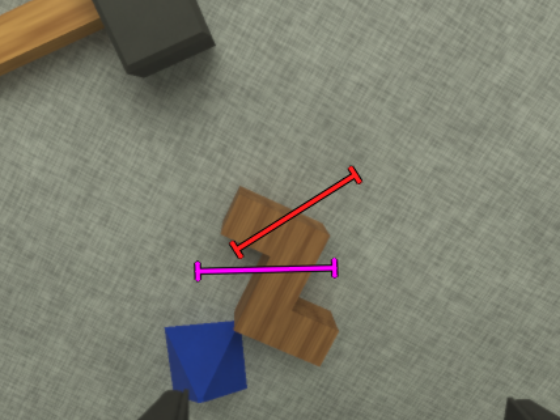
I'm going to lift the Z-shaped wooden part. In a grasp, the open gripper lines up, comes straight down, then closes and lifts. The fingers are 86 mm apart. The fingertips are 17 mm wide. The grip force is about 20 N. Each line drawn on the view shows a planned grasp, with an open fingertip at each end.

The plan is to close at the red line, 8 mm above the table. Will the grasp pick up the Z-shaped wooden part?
Yes
